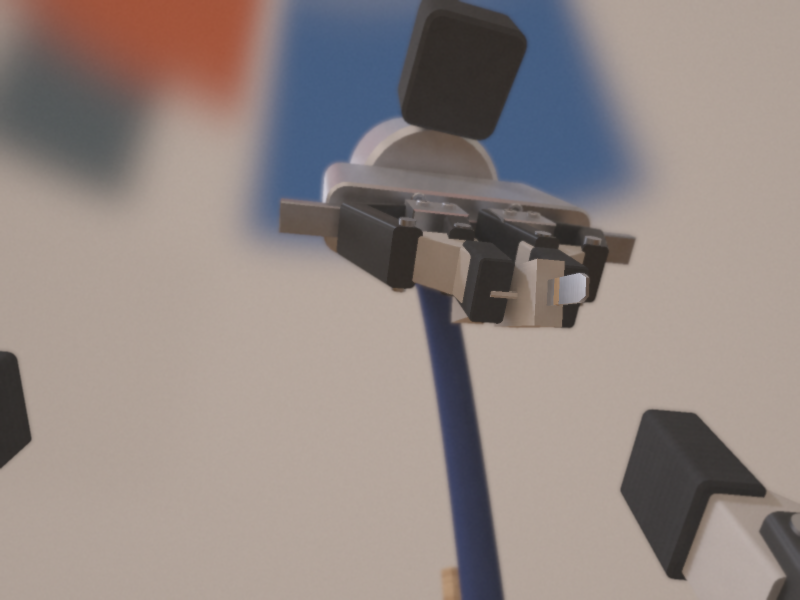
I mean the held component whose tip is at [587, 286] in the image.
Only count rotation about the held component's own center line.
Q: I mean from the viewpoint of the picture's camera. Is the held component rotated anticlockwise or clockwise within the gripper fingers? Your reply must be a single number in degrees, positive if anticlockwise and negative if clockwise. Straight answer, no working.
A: 0

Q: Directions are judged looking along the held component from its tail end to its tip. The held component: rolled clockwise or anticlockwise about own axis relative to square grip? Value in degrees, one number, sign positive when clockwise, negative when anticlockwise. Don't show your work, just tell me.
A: 0
